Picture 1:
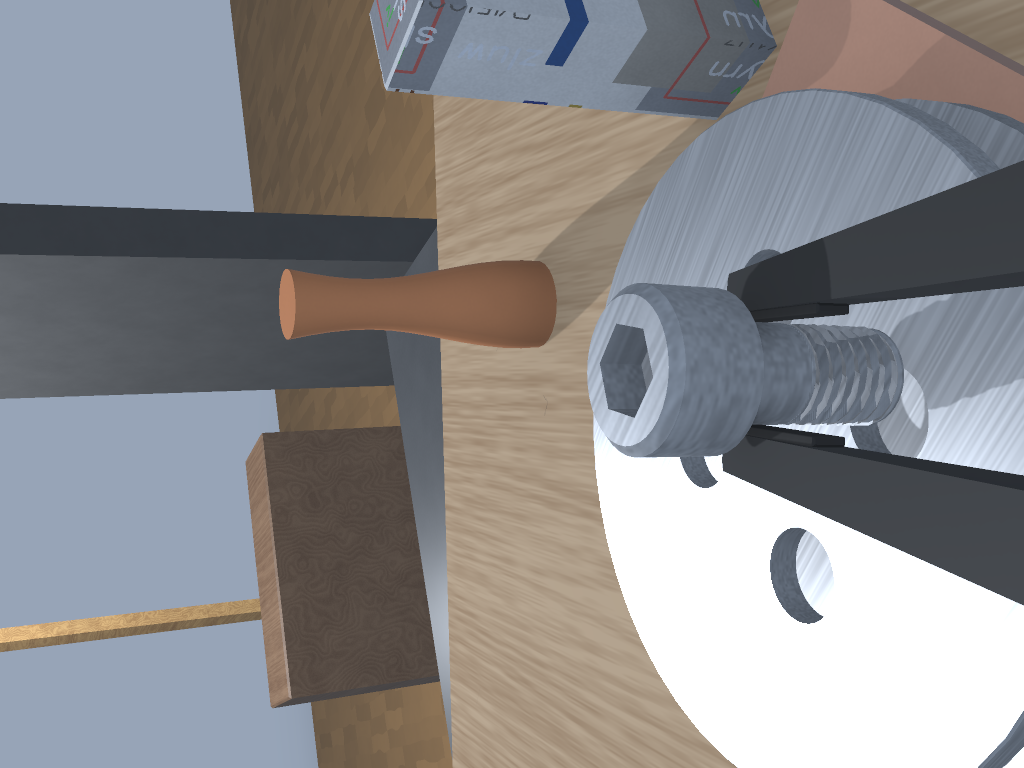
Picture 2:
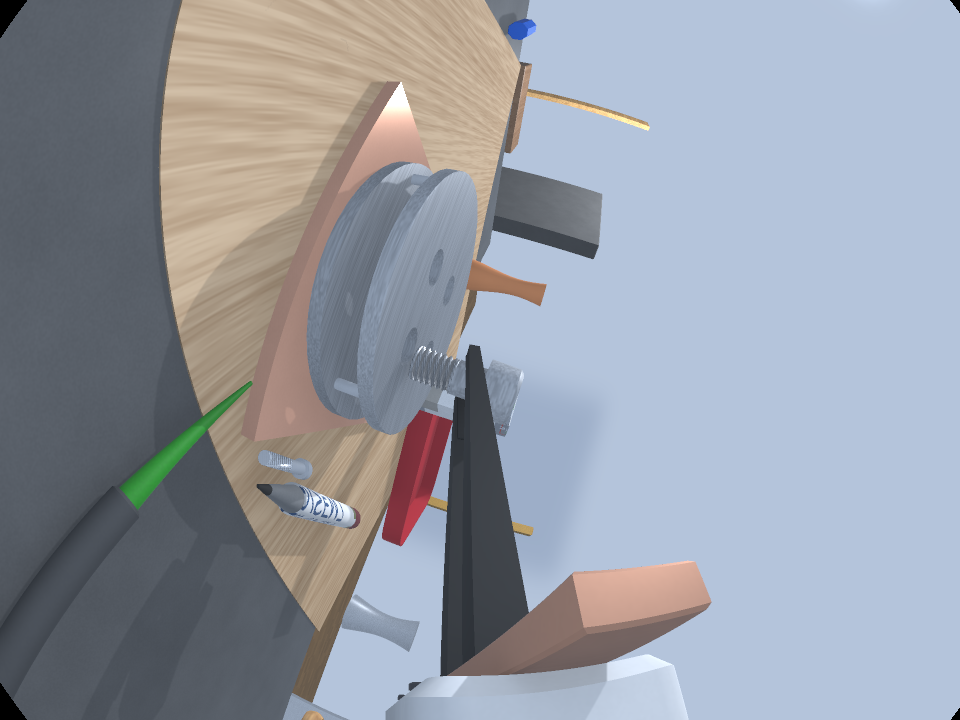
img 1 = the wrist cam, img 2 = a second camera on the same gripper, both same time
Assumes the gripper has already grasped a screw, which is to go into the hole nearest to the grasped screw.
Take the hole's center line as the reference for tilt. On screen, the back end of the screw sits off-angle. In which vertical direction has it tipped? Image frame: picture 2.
Down
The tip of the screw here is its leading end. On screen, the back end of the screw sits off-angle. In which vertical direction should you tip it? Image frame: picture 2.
Up
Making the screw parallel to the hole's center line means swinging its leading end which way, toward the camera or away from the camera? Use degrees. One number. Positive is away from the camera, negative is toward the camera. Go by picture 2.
1
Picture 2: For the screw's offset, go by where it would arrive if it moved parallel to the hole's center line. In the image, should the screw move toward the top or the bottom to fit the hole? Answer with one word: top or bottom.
top
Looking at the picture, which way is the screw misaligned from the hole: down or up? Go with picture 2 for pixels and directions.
Down
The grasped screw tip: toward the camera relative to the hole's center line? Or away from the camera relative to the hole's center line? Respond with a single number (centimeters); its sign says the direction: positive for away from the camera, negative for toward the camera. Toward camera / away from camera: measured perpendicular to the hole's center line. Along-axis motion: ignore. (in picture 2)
0.4
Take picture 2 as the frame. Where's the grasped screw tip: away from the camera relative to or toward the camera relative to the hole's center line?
away
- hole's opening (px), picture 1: (886,416)
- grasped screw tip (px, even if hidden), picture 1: (869,376)
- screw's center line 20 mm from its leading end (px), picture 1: (769,373)
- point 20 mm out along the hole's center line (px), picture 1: (788,422)
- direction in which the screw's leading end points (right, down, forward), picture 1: [0.90, 0.02, 0.43]
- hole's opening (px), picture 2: (409,346)
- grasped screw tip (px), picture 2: (415,362)
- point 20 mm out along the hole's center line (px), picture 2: (453,360)
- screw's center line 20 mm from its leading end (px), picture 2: (458,377)
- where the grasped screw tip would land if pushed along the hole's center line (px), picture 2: (408,359)
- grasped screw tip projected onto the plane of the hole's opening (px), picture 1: (886,375)
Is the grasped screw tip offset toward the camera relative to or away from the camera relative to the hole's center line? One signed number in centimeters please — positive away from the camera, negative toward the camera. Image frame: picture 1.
0.0
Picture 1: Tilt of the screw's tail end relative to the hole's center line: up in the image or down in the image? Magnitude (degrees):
3 deg up
